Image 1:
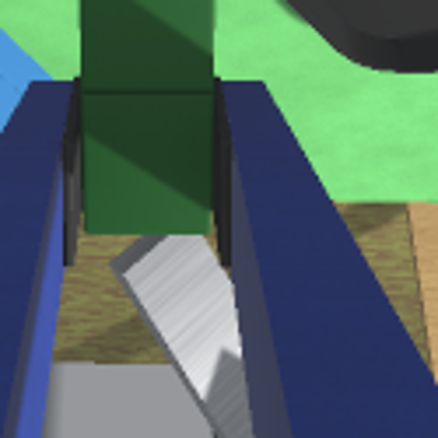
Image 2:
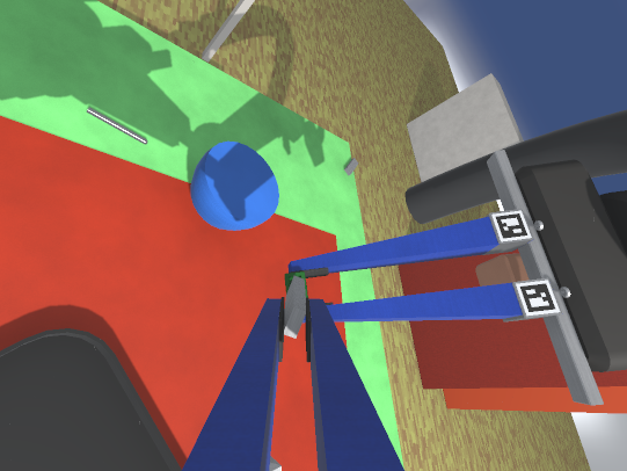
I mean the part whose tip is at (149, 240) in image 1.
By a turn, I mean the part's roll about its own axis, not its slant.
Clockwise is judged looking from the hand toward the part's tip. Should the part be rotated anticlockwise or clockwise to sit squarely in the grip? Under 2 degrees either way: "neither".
Anticlockwise

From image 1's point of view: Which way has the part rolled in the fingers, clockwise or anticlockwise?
Anticlockwise

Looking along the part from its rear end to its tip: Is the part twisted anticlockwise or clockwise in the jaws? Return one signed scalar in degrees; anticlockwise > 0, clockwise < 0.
-20
